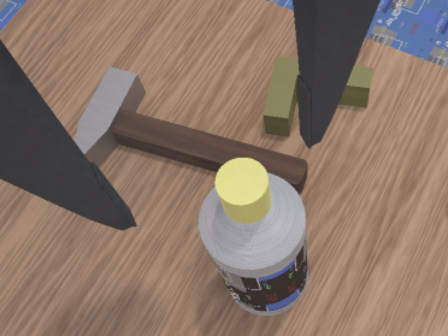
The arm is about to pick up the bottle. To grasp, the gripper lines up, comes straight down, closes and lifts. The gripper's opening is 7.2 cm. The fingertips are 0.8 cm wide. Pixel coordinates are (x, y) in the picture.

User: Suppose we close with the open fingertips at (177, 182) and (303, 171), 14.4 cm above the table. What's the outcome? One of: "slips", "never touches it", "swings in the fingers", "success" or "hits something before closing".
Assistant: slips
